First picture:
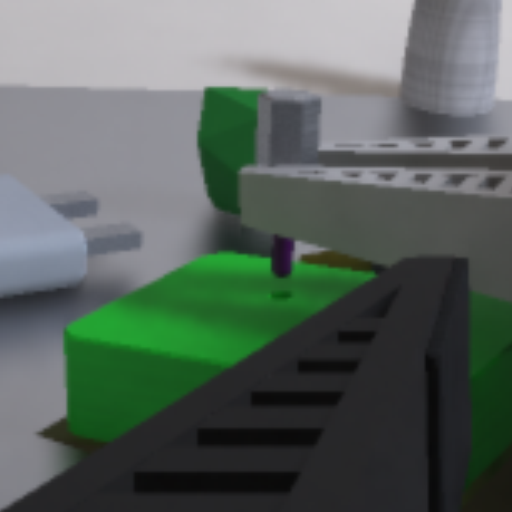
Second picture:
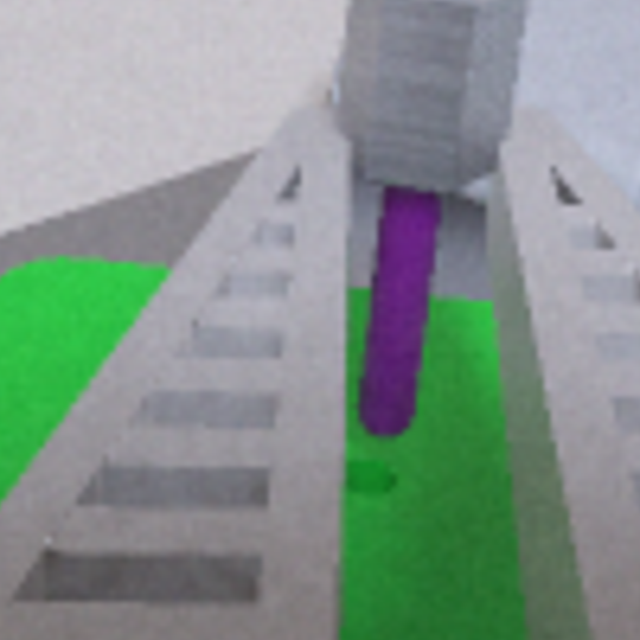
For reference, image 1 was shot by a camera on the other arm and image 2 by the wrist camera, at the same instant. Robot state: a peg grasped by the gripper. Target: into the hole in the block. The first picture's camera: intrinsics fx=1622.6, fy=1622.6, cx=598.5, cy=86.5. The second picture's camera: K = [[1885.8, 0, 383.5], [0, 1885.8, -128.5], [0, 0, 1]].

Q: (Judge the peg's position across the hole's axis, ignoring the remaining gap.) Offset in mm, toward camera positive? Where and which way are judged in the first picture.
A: -1.0 mm
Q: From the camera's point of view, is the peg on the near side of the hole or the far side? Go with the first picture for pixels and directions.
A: The far side.
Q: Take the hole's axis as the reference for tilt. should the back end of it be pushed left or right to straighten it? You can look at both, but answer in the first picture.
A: left
